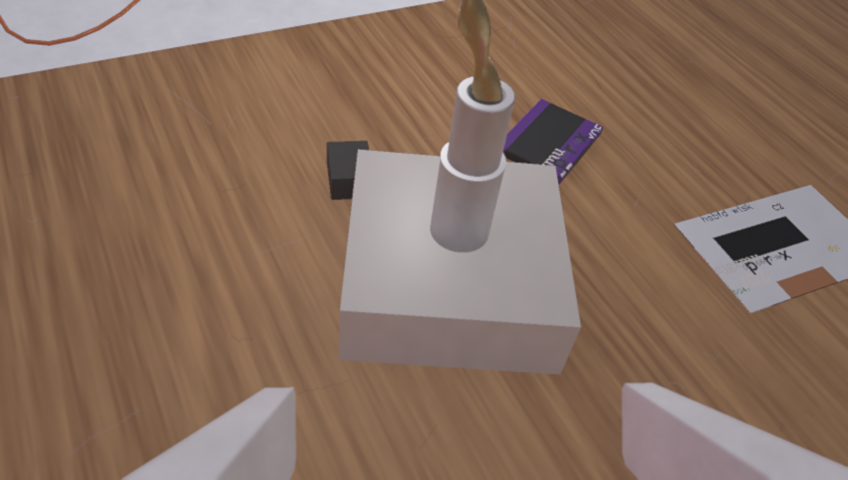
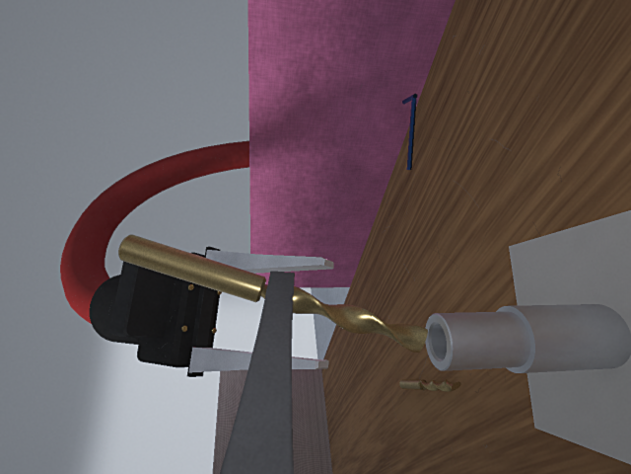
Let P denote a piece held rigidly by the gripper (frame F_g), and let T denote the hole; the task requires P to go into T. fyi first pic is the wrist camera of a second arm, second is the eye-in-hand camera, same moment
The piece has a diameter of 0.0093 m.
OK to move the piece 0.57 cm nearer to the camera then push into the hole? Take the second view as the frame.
No. Tilt the piece's back end 18° toward the bottom of the picture, pivoting on its leading end. Then make that move, and push it straight in.
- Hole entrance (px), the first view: x=486, y=92
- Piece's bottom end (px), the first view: x=488, y=97
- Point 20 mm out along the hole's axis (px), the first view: x=496, y=38
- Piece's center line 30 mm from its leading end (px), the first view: x=472, y=13
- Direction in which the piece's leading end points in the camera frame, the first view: [0.22, 0.65, 0.73]
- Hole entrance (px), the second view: x=437, y=341
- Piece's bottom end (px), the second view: x=422, y=340
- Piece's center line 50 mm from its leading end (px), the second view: x=288, y=298
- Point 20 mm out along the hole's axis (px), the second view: x=380, y=343
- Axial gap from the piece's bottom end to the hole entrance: 0.25 cm
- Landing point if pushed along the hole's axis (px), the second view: x=429, y=340
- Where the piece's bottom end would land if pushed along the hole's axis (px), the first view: x=487, y=103
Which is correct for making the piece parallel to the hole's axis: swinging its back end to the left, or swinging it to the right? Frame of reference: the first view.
Right
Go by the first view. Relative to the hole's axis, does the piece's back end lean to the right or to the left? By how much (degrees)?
Left, 18°
